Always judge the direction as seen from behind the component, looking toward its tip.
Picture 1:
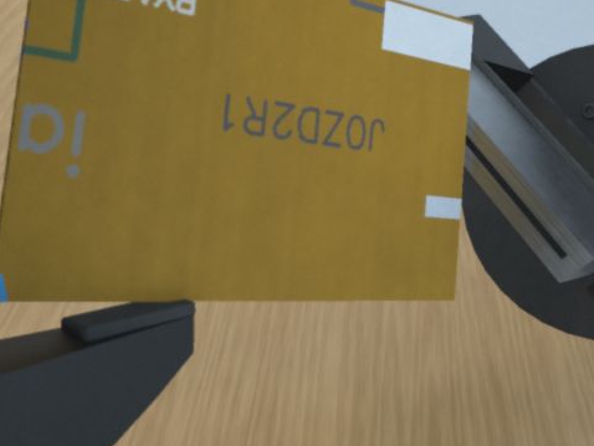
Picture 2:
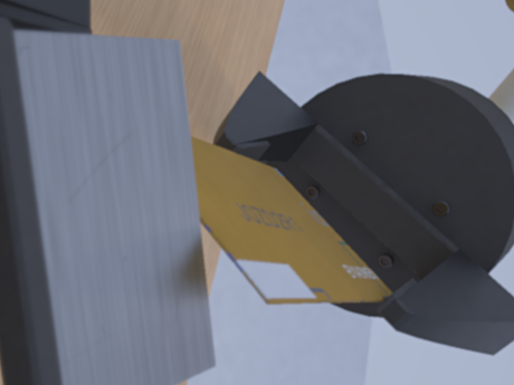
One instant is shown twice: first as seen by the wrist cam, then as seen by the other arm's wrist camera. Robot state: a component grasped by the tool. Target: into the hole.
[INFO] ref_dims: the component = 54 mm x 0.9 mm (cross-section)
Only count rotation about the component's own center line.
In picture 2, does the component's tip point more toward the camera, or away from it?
toward

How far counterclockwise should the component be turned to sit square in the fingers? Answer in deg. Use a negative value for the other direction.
-2
